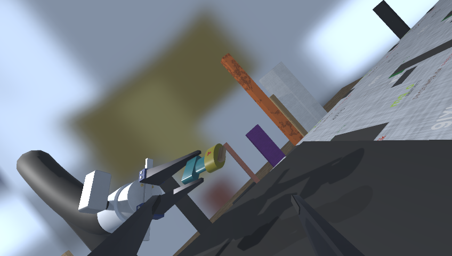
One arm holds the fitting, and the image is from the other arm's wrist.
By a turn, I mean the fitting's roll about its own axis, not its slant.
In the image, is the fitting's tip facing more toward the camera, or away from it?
toward
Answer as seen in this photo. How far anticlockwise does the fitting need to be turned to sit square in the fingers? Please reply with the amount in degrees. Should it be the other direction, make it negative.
+21
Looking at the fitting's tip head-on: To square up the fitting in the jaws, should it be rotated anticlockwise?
yes
